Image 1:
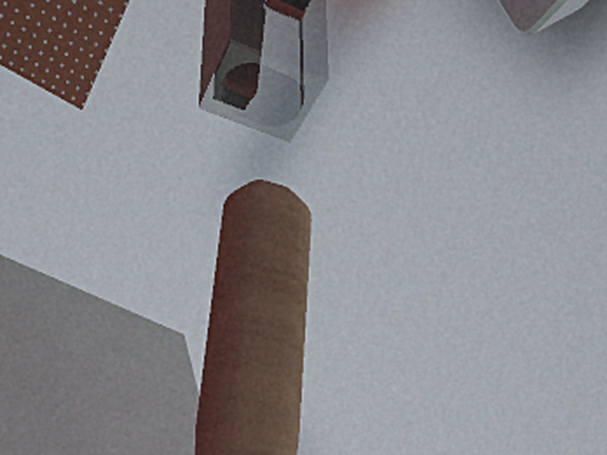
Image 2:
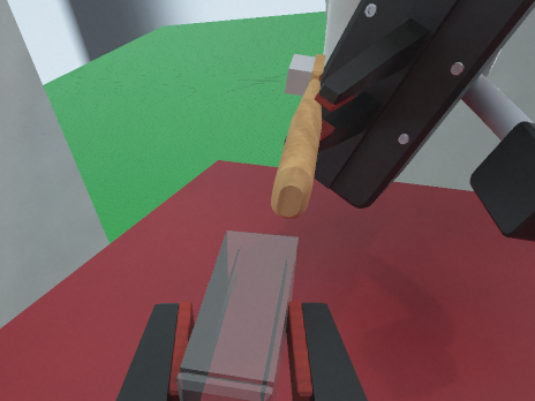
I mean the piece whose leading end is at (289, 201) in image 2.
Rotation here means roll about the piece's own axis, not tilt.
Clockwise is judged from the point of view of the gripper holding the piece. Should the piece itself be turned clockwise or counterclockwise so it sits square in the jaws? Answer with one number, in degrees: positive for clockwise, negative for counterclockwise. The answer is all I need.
-17.1

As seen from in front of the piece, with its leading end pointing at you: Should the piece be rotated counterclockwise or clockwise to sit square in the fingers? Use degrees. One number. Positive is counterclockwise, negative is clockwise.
-17.1

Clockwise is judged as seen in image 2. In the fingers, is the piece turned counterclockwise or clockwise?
Counterclockwise
